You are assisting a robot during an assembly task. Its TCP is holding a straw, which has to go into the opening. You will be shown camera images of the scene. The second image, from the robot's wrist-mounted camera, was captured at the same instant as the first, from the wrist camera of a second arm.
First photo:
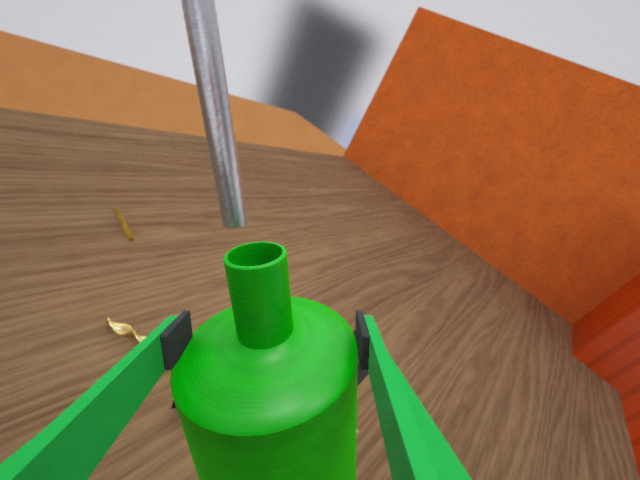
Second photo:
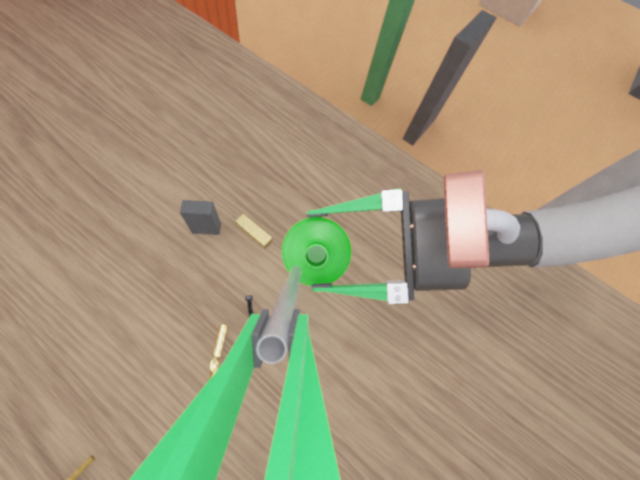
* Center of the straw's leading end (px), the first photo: [235, 223]
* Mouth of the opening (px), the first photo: [255, 253]
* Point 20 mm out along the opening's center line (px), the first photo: [247, 193]
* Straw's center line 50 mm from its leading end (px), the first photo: [209, 71]
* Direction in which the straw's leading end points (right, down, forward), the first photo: [0.04, 0.91, 0.41]
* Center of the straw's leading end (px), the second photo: [296, 270]
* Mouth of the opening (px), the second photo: [316, 256]
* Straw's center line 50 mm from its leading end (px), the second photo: [292, 282]
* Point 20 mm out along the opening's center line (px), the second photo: [316, 258]
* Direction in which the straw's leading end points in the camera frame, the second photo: [-0.03, -0.05, 1.00]
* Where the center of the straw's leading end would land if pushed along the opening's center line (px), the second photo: [296, 269]
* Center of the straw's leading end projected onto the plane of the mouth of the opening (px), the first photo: [237, 235]

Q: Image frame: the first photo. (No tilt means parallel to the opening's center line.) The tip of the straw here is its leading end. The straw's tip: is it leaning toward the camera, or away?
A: away

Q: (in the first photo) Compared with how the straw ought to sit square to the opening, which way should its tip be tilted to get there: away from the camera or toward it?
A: Toward it

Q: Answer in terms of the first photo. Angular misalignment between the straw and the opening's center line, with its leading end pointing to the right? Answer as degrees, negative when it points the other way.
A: 0.6

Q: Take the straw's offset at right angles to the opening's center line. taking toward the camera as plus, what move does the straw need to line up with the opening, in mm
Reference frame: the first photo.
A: +19 mm

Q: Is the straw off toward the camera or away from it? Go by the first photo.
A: away

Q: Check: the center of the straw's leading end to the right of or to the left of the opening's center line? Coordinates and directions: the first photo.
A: Left

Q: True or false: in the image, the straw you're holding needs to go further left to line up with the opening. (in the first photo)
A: False

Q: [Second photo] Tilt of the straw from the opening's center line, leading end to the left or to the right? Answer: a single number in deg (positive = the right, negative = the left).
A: -1.6

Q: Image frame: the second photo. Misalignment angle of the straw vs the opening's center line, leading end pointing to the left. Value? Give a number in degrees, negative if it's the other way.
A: 1.6

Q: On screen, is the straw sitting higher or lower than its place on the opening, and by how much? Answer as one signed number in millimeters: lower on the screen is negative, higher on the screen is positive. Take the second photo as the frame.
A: -11 mm
